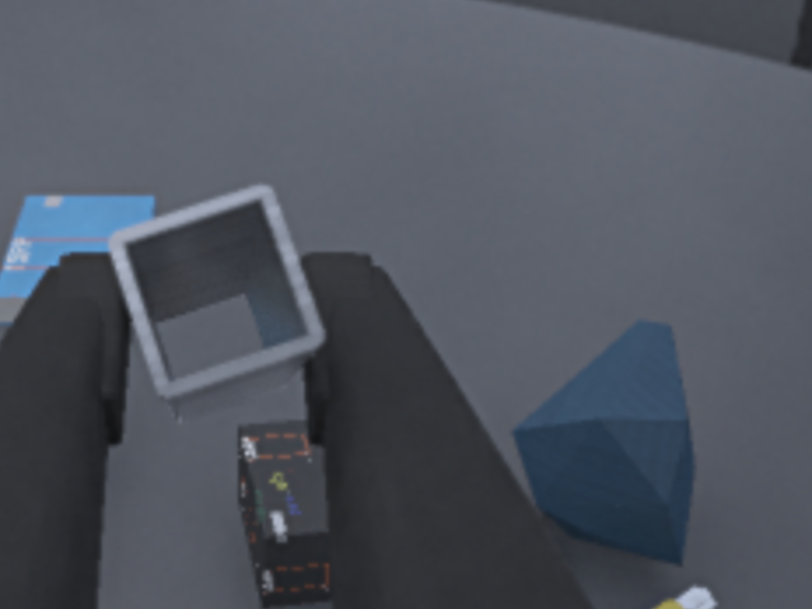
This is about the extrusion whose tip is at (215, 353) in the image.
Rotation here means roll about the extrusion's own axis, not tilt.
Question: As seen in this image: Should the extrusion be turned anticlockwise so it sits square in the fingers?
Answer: no

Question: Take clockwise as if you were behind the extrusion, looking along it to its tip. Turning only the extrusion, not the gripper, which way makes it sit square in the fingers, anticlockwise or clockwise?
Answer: clockwise

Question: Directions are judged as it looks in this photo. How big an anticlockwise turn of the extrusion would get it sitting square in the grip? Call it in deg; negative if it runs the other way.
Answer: -19

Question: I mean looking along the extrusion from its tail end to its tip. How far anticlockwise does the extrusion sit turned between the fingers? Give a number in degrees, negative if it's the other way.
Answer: +19
